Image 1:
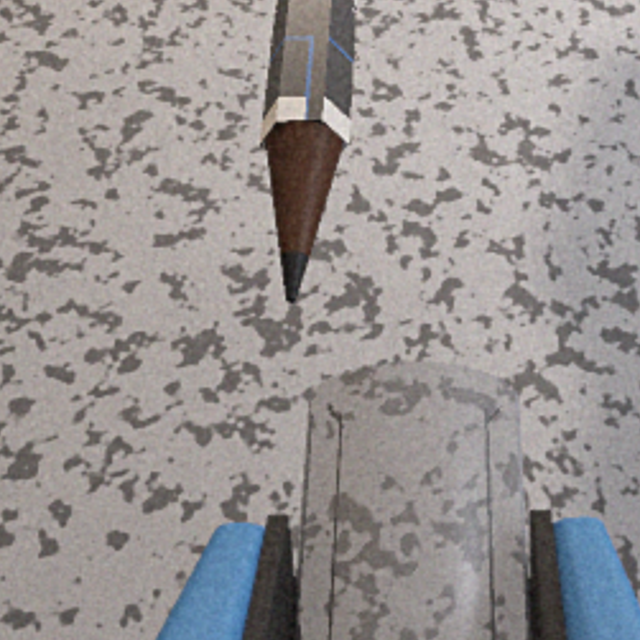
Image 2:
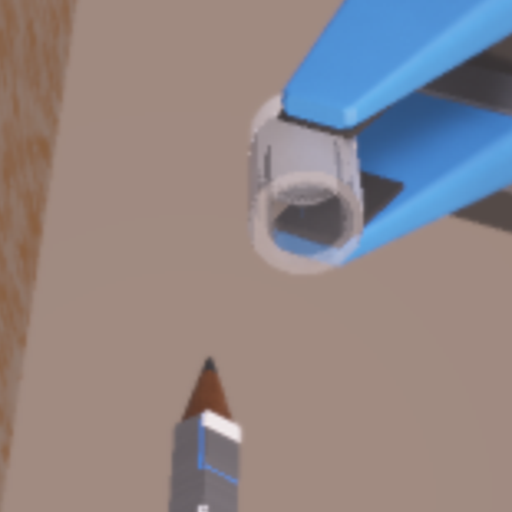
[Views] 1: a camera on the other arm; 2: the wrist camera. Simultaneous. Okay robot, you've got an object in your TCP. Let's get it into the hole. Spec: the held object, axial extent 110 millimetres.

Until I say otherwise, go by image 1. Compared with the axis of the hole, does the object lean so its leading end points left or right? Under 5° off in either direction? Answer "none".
none
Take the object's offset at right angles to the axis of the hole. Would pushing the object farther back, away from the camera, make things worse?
Yes
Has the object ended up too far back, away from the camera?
Yes
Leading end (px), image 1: (290, 300)
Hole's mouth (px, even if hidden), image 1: (414, 406)
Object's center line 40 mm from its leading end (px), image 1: (313, 31)
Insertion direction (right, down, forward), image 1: [0.02, 0.81, -0.58]
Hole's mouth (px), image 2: (306, 224)
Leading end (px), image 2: (209, 360)
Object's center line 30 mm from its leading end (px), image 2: (204, 477)
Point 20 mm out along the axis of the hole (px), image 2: (309, 288)
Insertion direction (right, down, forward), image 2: [0.03, -0.63, 0.78]
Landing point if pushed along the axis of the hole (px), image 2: (212, 297)
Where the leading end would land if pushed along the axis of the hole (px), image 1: (276, 467)
